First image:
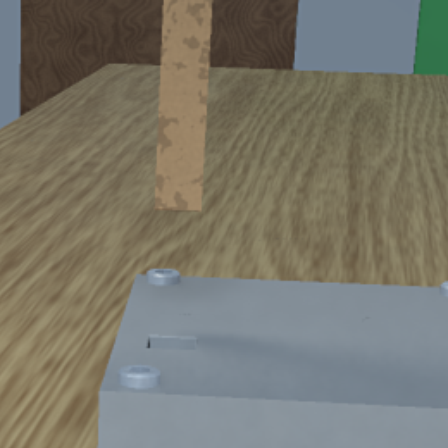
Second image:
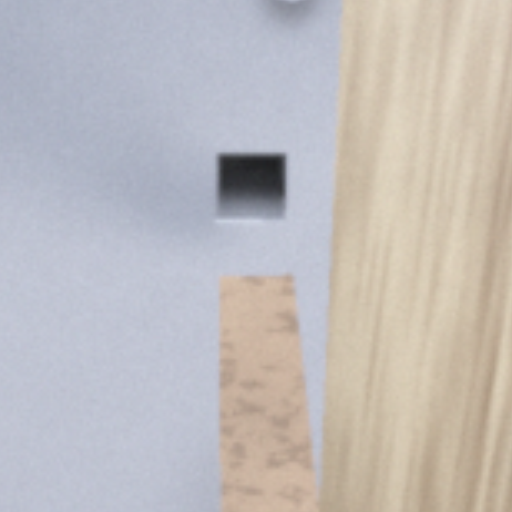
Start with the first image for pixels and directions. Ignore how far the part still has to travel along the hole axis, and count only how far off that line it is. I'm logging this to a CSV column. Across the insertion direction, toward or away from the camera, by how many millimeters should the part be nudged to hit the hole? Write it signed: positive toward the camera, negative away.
5.8

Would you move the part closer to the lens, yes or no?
Yes
